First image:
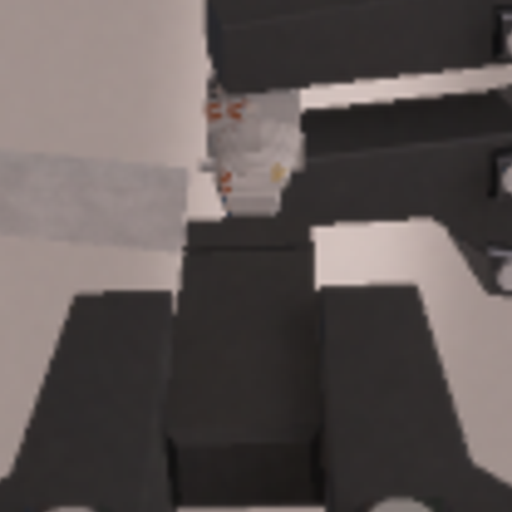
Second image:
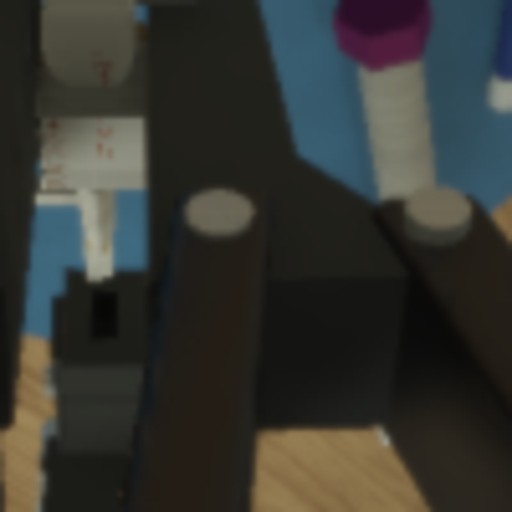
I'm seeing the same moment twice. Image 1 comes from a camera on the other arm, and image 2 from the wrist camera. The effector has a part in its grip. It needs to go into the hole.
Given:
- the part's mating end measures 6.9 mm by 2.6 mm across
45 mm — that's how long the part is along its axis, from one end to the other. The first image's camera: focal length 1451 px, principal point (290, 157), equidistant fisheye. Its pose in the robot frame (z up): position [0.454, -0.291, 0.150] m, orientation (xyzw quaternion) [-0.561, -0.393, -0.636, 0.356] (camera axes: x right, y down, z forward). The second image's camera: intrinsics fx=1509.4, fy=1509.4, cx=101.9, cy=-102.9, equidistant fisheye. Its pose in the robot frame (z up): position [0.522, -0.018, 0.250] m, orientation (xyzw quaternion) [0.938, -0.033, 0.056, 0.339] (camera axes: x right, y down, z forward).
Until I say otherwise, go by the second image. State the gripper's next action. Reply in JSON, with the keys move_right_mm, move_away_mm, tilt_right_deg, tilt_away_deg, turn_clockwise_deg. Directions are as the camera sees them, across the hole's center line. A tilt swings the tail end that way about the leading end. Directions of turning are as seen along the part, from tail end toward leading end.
{"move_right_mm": 0.1, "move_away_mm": -0.1, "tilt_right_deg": 0, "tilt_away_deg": 0, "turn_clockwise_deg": 0}
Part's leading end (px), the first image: (251, 205)
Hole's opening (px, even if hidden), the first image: (251, 252)
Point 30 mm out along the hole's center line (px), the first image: (254, 134)
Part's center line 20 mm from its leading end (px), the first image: (254, 131)
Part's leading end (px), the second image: (100, 257)
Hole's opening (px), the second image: (103, 314)
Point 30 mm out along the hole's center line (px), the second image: (96, 135)
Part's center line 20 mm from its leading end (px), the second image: (95, 131)
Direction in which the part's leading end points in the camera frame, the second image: [0.03, 0.77, 0.64]
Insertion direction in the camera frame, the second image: [0.02, 0.77, 0.64]
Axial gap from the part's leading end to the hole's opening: 11 mm
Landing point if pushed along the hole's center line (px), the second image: (103, 314)
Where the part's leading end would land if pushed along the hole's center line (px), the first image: (250, 251)
